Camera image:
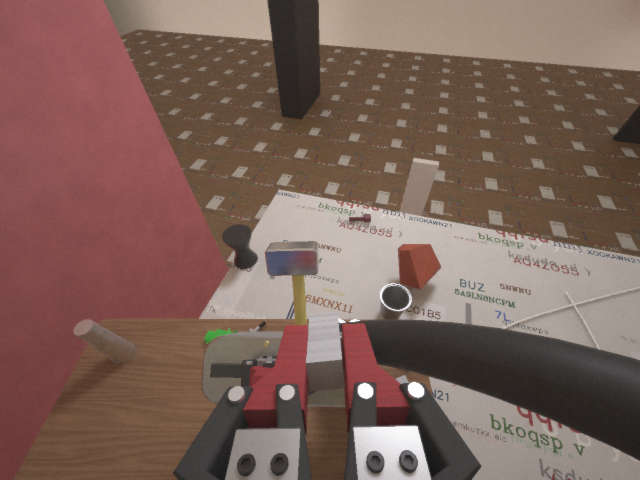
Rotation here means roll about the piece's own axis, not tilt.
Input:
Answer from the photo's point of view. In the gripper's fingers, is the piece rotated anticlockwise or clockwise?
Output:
anticlockwise
